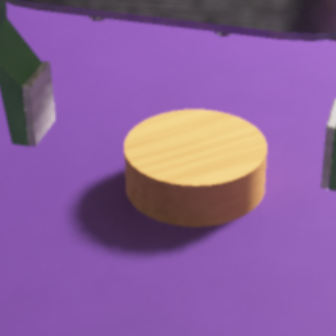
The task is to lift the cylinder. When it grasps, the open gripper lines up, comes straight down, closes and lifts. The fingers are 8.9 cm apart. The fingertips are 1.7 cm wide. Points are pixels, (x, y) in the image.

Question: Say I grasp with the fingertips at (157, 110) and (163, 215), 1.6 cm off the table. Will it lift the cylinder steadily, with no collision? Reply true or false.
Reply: true
